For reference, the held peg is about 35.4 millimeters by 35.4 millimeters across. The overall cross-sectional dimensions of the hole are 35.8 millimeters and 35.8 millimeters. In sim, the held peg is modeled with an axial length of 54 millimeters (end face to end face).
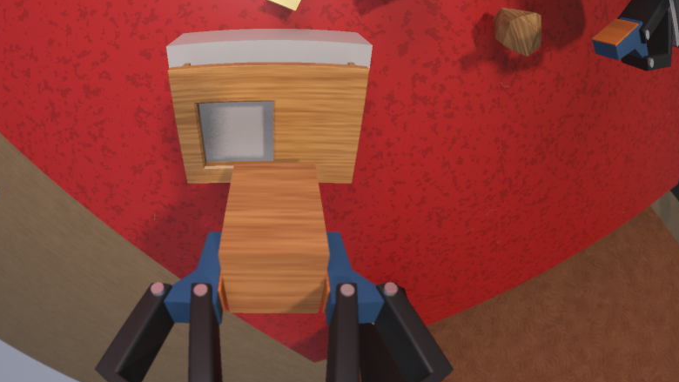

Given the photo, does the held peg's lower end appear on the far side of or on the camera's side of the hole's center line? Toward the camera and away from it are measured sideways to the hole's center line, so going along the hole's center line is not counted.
far side
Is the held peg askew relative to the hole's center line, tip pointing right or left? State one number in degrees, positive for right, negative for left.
+0.1
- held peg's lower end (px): (274, 193)
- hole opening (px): (236, 136)
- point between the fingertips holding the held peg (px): (274, 244)
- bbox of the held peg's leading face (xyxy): [234, 162, 314, 221]
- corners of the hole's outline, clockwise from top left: (196, 104), (273, 102), (273, 166), (205, 167)
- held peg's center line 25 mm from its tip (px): (274, 231)
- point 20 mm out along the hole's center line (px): (232, 158)
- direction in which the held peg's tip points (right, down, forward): [0.00, -0.69, 0.72]
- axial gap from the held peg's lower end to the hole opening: 20.4 mm
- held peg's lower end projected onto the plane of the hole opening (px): (274, 169)
